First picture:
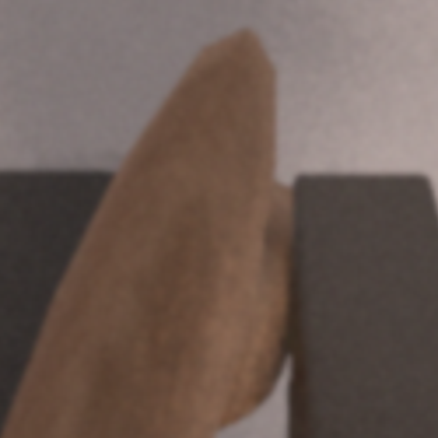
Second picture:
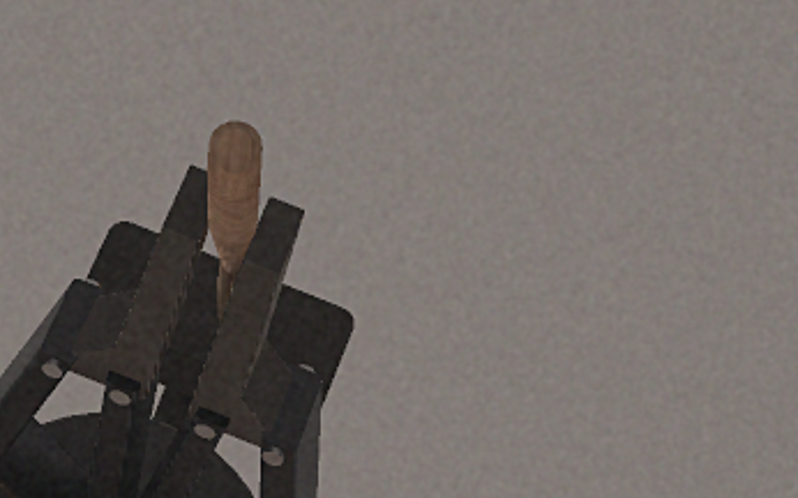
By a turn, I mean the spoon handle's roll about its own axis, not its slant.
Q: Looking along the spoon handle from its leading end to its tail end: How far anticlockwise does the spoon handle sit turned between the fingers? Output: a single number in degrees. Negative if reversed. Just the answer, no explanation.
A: +18
